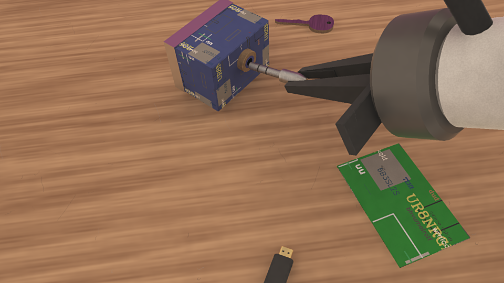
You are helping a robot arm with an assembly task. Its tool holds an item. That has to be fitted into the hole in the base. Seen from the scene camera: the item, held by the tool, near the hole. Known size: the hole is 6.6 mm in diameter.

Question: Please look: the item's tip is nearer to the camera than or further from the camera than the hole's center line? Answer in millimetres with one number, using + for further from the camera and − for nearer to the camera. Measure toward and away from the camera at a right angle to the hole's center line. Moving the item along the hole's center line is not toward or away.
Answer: -2

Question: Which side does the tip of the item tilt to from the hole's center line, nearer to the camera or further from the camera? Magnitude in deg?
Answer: 0 deg

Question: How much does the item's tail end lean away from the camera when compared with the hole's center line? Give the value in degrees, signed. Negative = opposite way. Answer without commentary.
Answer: 0

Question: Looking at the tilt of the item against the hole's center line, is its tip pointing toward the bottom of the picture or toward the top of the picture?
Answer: Down

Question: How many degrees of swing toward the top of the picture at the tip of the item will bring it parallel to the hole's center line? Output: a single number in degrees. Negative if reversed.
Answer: +10
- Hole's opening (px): [249, 61]
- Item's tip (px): [249, 65]
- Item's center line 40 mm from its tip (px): [293, 78]
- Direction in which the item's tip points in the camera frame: [-0.84, -0.34, 0.43]
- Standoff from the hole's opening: 3 mm
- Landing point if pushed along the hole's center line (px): [247, 63]
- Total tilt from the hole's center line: 10 deg
